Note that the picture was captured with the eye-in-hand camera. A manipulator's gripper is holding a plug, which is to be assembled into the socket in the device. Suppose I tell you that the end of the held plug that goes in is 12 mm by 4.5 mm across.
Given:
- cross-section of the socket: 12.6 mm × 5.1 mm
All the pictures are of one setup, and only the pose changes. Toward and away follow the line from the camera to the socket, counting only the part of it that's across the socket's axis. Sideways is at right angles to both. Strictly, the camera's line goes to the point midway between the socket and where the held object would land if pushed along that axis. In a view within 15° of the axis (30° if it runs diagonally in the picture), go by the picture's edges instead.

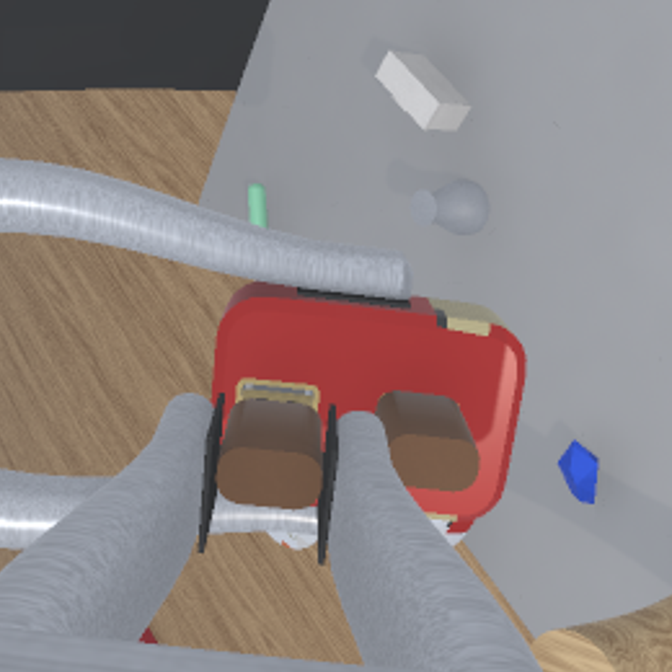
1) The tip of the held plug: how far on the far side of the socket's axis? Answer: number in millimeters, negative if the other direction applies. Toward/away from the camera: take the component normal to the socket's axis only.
0.0
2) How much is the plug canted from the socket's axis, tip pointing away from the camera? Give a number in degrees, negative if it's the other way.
0
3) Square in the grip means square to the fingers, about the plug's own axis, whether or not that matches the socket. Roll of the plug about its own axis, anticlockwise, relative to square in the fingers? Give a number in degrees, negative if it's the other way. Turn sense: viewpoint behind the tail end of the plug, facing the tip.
0
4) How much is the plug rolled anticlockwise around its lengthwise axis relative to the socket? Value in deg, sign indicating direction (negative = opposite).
0
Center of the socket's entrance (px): (277, 400)

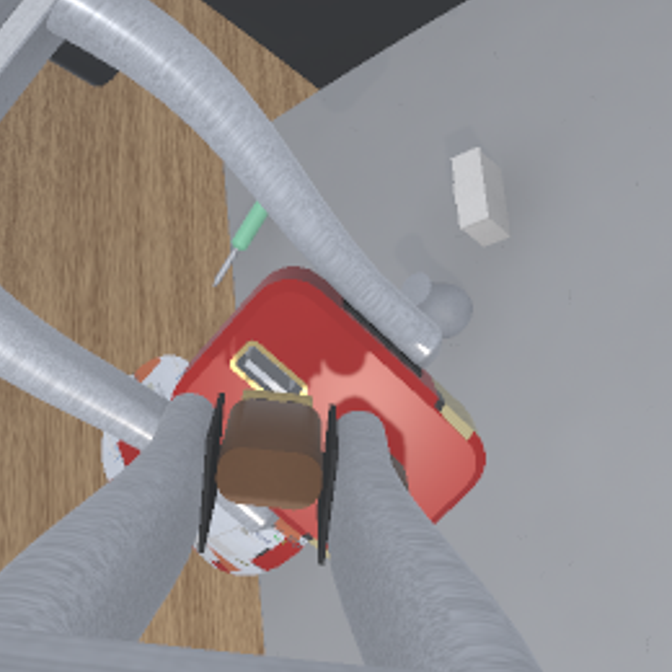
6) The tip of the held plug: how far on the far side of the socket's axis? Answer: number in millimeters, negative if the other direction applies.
1.7
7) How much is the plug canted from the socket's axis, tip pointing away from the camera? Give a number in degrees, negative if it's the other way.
-1
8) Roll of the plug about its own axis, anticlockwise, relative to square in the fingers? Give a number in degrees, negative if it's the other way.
0
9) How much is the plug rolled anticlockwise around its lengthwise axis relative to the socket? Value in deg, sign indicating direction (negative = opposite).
36
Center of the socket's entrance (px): (269, 376)

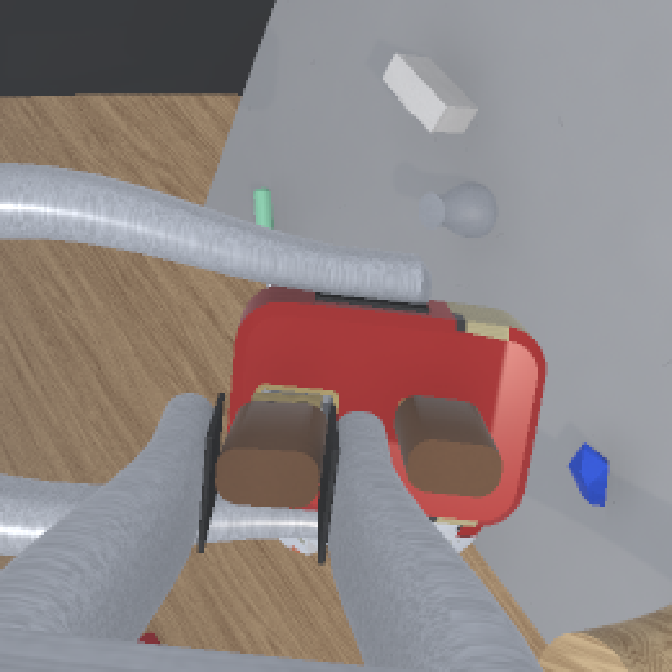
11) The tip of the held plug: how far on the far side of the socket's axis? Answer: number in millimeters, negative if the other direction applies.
-0.2
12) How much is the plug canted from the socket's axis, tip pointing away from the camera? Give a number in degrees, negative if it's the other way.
0
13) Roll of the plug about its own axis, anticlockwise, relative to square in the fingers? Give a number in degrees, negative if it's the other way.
4
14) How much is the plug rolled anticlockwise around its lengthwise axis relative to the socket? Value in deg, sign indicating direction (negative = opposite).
4
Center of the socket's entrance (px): (296, 406)

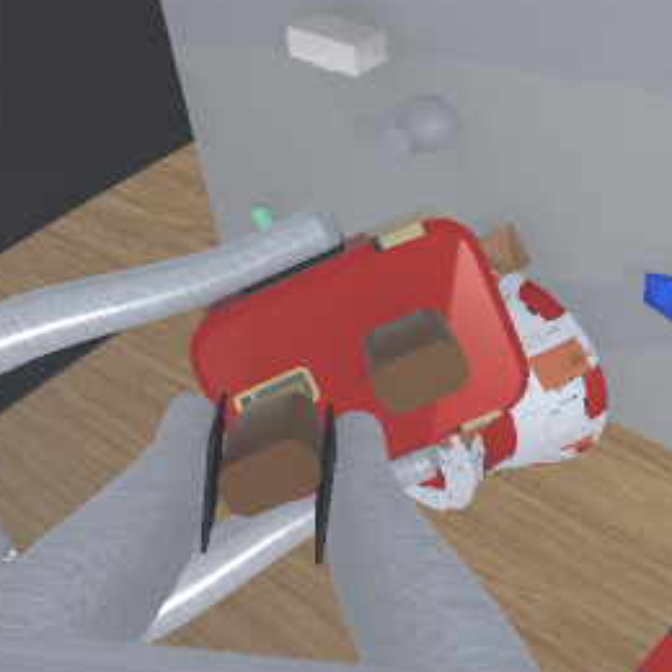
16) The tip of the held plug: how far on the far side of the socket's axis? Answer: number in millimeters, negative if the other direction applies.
0.2
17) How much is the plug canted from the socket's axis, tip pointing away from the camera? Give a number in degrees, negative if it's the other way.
0
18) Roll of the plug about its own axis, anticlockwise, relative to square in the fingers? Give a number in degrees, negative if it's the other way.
31
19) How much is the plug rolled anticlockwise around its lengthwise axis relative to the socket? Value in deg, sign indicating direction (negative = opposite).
0
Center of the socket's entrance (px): (276, 397)

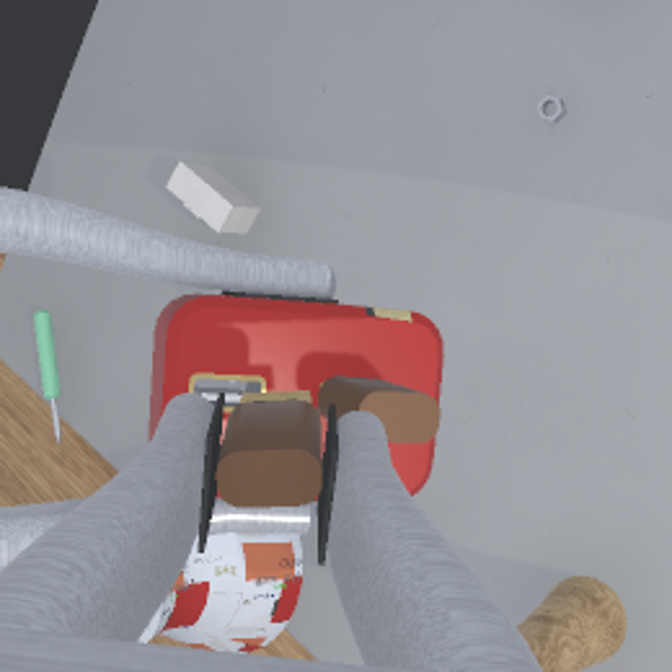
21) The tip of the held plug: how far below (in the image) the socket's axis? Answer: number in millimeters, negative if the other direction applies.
0.4
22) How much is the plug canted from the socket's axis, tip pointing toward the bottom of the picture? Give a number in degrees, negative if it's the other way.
-10
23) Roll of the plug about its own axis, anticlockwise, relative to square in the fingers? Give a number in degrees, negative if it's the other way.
9
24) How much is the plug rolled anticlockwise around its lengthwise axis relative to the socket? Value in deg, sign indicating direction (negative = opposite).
9
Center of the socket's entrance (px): (227, 393)

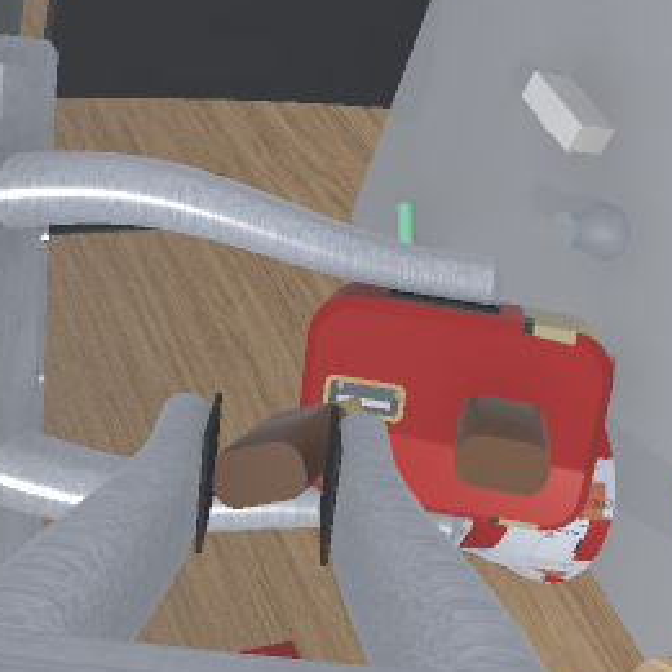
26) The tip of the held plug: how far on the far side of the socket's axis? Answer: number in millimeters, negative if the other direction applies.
3.0
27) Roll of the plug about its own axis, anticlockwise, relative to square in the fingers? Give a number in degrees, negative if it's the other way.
23
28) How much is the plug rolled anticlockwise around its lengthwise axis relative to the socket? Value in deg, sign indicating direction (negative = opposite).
23
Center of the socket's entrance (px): (363, 398)

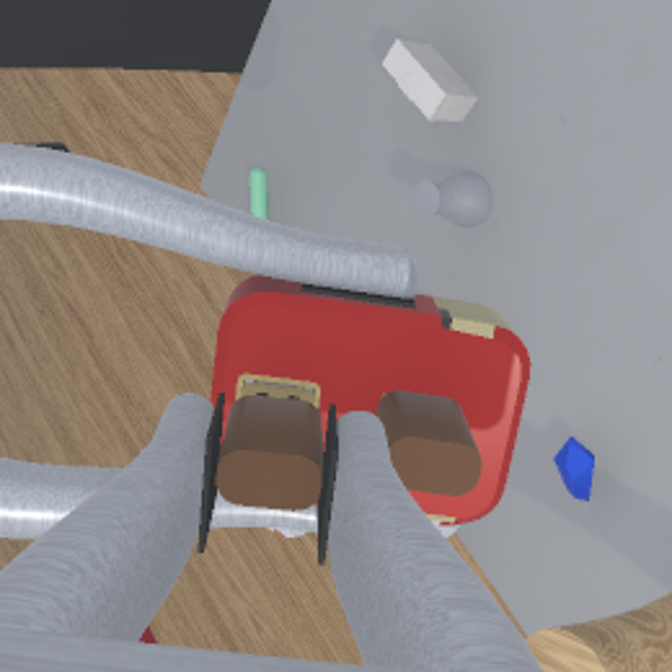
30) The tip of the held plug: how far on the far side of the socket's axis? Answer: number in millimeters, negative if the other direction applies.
0.0
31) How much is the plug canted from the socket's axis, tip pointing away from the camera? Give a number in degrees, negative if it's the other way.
-1
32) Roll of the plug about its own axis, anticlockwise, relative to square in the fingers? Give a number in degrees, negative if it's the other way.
0
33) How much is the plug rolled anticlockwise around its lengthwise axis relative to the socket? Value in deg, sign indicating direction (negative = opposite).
2
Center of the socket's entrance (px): (277, 397)
